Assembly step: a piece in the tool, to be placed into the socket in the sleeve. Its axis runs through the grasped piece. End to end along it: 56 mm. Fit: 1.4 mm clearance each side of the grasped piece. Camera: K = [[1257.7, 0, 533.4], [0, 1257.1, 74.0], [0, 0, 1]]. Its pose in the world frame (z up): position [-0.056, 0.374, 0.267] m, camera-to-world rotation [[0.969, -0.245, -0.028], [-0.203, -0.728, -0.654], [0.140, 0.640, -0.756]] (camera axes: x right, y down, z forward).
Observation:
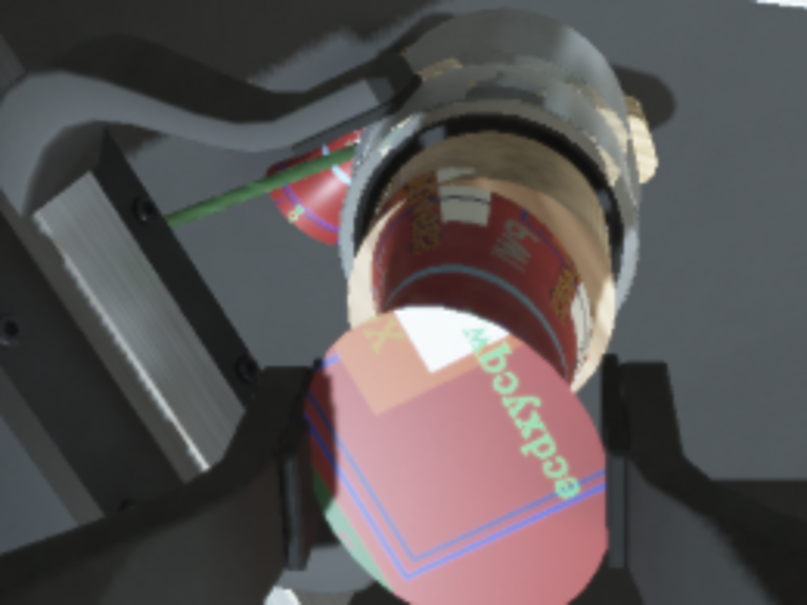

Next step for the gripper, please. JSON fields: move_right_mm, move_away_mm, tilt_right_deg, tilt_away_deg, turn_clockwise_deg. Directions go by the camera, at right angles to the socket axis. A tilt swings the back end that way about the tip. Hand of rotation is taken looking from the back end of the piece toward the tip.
{"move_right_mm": -0.2, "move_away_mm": 0.3, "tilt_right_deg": 0, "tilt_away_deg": 1, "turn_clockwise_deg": 0}

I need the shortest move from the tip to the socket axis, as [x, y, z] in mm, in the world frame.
[-0.3, -0.2, 0.1]

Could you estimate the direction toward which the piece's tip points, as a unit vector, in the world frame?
[0.05, -0.46, -0.88]

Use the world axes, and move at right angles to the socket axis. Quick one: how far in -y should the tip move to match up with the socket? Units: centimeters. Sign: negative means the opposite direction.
0.02
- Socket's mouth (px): (488, 243)
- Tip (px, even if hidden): (489, 241)
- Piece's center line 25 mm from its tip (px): (478, 323)
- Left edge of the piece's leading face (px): (379, 227)
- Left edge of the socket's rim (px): (361, 226)
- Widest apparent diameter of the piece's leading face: 223 px
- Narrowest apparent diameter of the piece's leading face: 208 px
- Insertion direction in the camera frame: [0.02, -0.25, 0.97]
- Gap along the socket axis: 0.03 cm
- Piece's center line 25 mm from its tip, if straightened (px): (479, 325)
